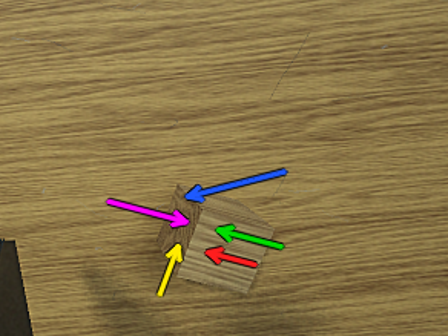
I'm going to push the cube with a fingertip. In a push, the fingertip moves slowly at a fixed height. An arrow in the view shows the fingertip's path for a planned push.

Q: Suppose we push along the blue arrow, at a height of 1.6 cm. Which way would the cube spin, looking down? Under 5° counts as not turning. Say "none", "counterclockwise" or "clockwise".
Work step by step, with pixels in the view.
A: The push goes from [284, 171] to [188, 196].
In the view, it goes mostly left.
The center of mass is at [209, 235].
The push's line passes above the center of mass.
Pushing left, above the center of mass, turns it counterclockwise.
Answer: counterclockwise
